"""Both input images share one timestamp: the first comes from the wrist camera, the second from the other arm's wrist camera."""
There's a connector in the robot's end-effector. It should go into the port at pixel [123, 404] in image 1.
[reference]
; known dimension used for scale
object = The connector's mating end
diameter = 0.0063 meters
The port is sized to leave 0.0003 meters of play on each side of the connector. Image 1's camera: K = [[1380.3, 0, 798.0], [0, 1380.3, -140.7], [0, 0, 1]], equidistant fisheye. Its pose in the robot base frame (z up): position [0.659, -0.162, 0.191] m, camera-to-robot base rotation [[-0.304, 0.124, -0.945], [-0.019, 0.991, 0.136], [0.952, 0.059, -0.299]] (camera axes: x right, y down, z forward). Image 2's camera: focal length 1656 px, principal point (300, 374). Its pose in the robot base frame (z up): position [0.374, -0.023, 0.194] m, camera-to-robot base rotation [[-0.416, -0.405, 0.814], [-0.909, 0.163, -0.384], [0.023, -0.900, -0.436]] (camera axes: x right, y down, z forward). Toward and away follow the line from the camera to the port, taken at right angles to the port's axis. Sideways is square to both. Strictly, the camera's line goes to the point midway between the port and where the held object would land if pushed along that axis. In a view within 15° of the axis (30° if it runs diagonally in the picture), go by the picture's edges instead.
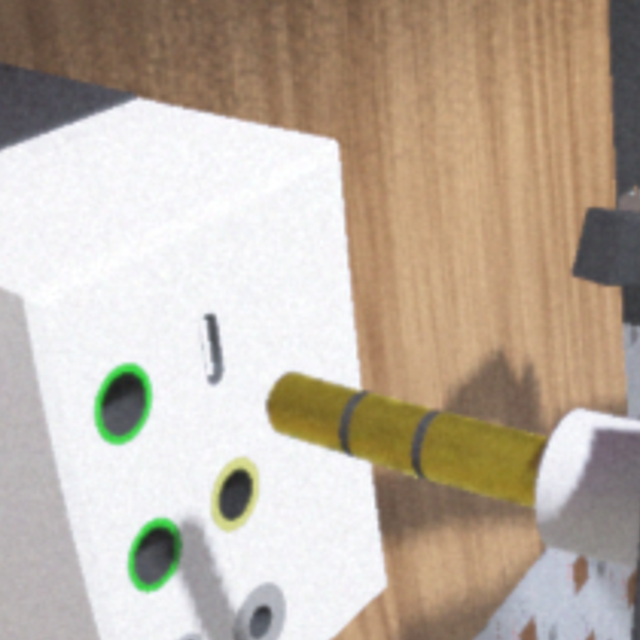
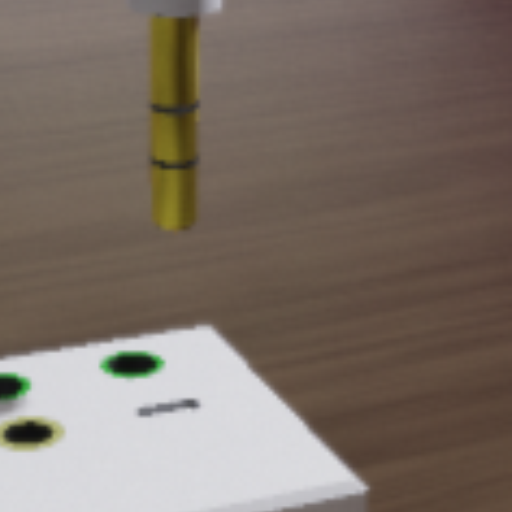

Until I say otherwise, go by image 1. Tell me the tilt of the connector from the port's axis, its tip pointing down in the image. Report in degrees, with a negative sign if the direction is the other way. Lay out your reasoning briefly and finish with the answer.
Tip at (279, 400)
30 mm back along its center line: (568, 479)
If it were straight, that would be at (566, 481)
The difference has a component of 3.0 px up in the image
At about 11.58 px/mm, that's 3.0 / 11.58 = 0.3 mm
Its rear end leans asin(0.3 / 30) = 1° that way, so its tip points down in the image
Answer: 1
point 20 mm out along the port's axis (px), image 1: (274, 459)
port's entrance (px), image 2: (132, 364)
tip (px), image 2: (174, 225)
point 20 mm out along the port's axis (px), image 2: (129, 230)
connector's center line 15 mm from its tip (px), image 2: (174, 118)
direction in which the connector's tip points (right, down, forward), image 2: [-0.03, 0.89, 0.45]
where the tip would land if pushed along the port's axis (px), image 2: (176, 361)
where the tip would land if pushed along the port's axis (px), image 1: (123, 346)

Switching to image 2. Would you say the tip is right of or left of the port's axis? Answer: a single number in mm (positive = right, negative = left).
6.2

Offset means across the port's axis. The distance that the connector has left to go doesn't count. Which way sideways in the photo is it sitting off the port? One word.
right
